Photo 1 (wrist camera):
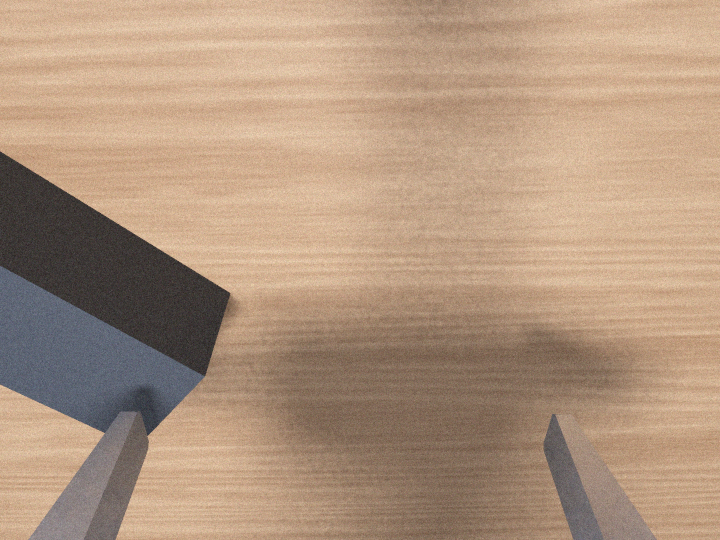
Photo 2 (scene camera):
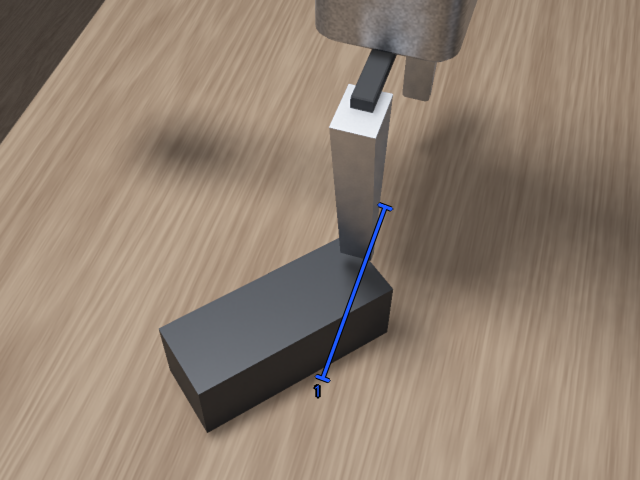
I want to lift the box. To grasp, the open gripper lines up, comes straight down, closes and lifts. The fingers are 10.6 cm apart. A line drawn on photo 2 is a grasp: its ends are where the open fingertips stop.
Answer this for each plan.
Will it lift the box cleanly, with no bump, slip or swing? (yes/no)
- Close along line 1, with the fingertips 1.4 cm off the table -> no
